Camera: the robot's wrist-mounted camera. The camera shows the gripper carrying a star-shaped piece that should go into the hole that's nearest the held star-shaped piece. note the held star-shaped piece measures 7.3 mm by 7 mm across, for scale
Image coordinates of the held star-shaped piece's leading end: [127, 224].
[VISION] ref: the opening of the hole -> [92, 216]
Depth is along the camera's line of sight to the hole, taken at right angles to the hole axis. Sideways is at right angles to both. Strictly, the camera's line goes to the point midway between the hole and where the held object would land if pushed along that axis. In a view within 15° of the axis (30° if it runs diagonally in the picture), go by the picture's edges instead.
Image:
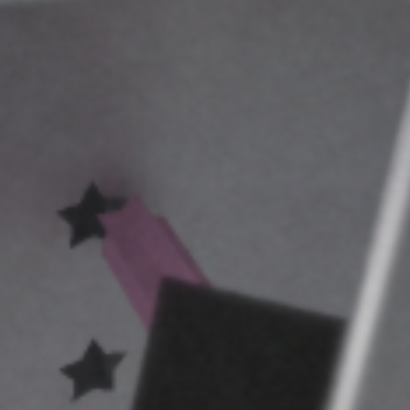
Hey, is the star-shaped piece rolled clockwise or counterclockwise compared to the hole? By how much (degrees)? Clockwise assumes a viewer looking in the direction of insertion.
12 degrees clockwise
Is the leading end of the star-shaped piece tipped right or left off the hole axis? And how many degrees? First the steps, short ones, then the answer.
Leading end at [127, 224]
10 mm back along its center line: [155, 268]
If it were straight, that would be at [163, 266]
The difference has a component of 6.9 px left
At about 10.54 px/mm, that's 6.9 / 10.54 = 0.7 mm
Its tail end leans asin(0.7 / 10) = 4° that way, so its leading end points right
=> 4 degrees right
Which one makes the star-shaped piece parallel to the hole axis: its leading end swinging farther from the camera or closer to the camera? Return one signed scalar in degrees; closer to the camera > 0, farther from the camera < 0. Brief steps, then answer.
If it were straight, the star-shaped piece would be seen about 33° from end-on
It's seen about 31° from end-on
Its tail end leans 33 - 31 = 2° closer to the camera, so its leading end points farther from the camera
=> 2
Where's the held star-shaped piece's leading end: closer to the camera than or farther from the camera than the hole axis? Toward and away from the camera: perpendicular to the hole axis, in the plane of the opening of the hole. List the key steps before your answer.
Leading end at [127, 224], hole at [92, 216]
Gap along the axis ≈ 0.3 mm
Pushed straight in, it lands at [125, 222]
Its miss has a component of 25.9 px farther from the camera
Scale that way ≈ 8.14 px/mm
Offset = 25.9 / 8.14 = 3.2 mm
=> Farther
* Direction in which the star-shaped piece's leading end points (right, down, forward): [-0.47, -0.32, 0.82]
